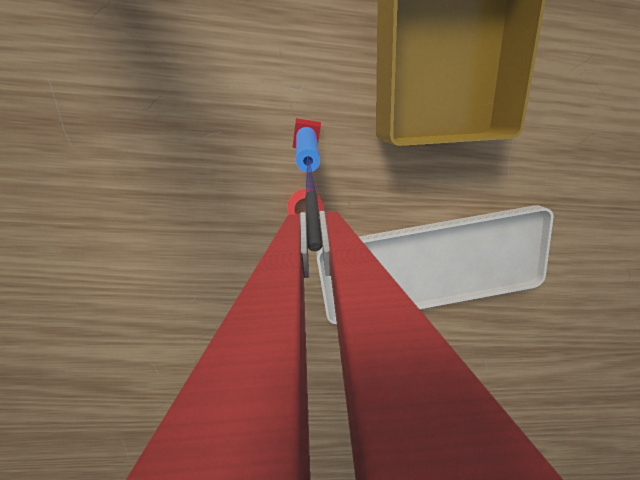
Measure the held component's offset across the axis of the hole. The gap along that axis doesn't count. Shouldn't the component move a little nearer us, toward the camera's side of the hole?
No

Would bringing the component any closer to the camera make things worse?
Yes
